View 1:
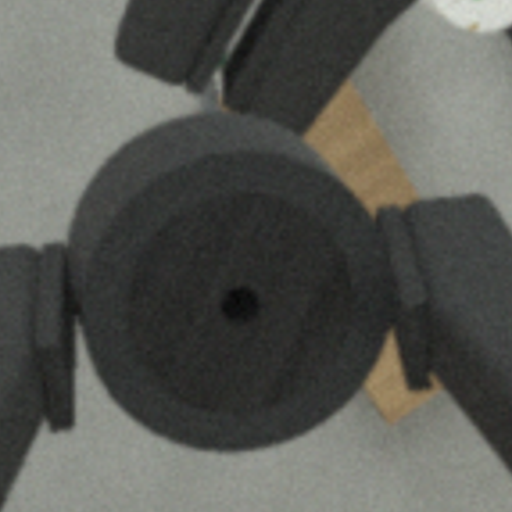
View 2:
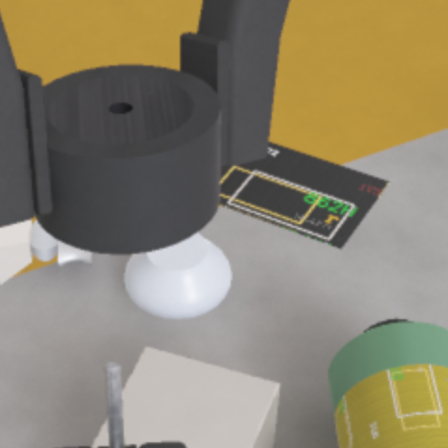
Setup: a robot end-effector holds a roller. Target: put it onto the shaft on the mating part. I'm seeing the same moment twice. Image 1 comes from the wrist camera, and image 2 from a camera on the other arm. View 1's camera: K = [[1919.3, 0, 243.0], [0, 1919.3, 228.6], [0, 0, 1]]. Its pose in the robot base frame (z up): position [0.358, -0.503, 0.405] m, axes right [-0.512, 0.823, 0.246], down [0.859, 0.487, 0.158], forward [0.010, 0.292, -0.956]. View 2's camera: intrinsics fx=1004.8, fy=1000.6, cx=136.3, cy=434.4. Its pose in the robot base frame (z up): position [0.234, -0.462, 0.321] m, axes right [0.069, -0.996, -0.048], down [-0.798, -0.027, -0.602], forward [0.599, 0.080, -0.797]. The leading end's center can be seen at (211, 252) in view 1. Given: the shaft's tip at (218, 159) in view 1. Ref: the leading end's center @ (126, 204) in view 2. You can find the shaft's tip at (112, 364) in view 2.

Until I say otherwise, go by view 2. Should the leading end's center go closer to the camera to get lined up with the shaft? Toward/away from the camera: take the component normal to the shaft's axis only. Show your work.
View 2: leading end at (126, 204), shaft at (112, 364)
View 1: leading end at (211, 252), shaft at (218, 159)
Let g be the gap along the axis, d the offset away from view 2's camera, and s the offset to the right in view 2
s ≈ 3.9 mm
In view 2 it looks 26.5 mm out along the axis: 0.86 g + 0.51 d - 0.01 s = 26.5
In view 1 it looks -2.5 mm across the axis (right is positive): -0.6 d - 0.8 s = -2.5
Solving: g = 31.5 mm, d = -1.0 mm
=> no
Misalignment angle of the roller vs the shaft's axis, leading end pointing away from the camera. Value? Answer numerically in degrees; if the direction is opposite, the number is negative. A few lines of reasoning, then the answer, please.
Leading end at (126, 204)
10 mm back along its center line: (123, 149)
If it were straight, that would be at (124, 145)
The difference has a component of 3.5 px closer to the camera
At about 2.09 px/mm, that's 3.5 / 2.09 = 1.7 mm
Its rear end leans asin(1.7 / 10) = 10° that way, so its leading end points farther from the camera
=> 10
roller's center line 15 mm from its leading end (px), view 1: (236, 298)
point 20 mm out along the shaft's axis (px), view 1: (231, 229)
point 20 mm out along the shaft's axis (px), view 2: (106, 265)
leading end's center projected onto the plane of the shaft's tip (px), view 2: (133, 366)
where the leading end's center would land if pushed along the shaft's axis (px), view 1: (193, 139)
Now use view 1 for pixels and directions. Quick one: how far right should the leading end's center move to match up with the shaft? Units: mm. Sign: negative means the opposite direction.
2.6
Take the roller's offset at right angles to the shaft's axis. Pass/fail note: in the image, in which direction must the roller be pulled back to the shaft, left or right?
Right
